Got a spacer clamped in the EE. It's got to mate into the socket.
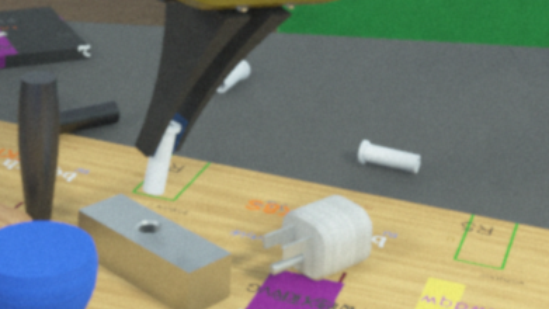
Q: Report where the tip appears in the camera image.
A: (153, 190)

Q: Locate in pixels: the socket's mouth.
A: (149, 226)

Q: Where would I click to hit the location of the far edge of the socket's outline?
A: (149, 221)

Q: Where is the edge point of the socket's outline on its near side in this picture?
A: (148, 232)

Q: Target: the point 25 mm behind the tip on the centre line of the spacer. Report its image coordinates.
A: (163, 139)

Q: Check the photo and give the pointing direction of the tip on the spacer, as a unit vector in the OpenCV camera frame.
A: [-0.21, 0.96, 0.17]

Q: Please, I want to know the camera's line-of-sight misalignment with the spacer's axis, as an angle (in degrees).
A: 70 degrees

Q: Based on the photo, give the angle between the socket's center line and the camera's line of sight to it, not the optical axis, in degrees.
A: 62 degrees

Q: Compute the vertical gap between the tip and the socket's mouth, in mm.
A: 14.0 mm

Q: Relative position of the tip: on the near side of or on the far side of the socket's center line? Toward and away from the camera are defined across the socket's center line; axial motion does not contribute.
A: Far side

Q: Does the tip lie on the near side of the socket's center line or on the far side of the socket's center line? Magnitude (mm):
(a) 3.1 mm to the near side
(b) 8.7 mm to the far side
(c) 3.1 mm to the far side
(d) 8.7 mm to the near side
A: b

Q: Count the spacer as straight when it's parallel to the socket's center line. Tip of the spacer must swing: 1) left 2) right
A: 2

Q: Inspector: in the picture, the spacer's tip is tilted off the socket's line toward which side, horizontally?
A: Left

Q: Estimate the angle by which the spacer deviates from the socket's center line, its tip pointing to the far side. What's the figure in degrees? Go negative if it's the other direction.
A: -6

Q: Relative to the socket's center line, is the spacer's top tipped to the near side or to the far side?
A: Far side
